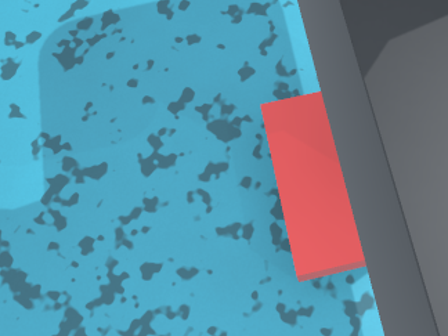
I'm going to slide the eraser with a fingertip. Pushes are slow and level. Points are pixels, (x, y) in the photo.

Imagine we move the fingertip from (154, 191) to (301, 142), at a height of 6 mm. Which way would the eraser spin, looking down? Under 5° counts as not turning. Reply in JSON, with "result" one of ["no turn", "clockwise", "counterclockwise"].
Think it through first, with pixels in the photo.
In the photo, it goes mostly right.
The center of mass is at (313, 182).
The push's line passes above the center of mass.
Pushing right, above the center of mass, turns it clockwise.
Answer: {"result": "clockwise"}
